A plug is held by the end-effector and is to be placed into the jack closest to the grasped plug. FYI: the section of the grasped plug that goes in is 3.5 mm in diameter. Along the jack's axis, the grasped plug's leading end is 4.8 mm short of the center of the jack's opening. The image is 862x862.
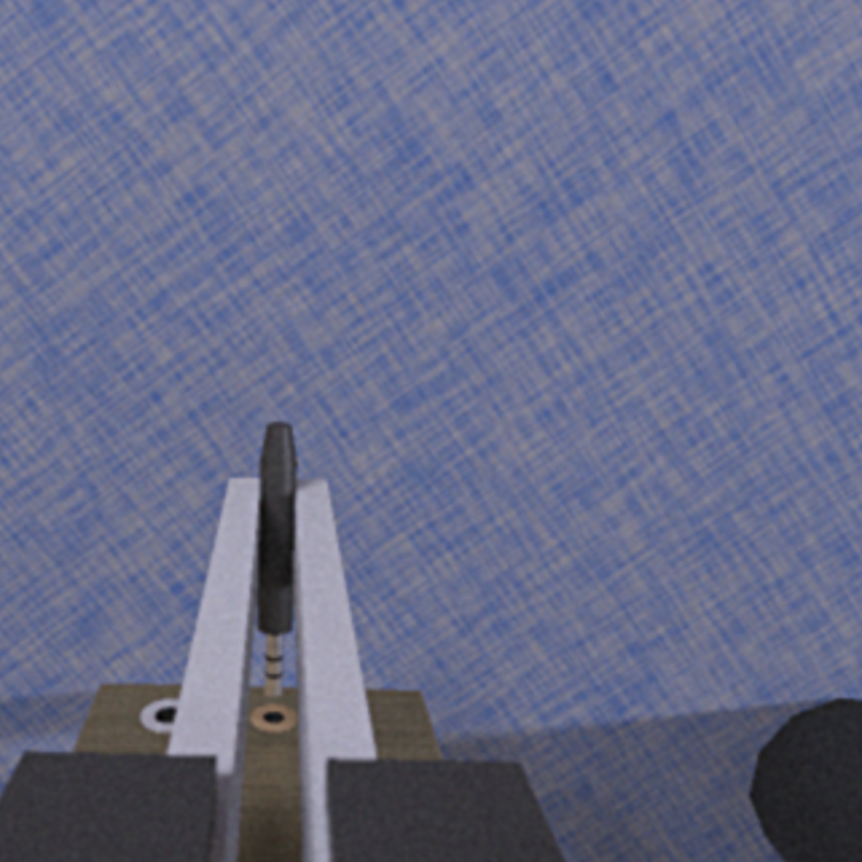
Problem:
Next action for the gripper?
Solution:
It's lined up and straight, so slide it straight in.
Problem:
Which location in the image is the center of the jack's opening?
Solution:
[273, 717]
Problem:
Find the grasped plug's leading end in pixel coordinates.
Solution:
[273, 694]
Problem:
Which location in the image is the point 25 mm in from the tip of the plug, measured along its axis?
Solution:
[276, 572]
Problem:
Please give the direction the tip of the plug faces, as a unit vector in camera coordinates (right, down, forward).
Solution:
[-0.02, 0.99, 0.16]
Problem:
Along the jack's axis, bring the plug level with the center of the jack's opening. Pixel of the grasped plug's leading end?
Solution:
[272, 716]
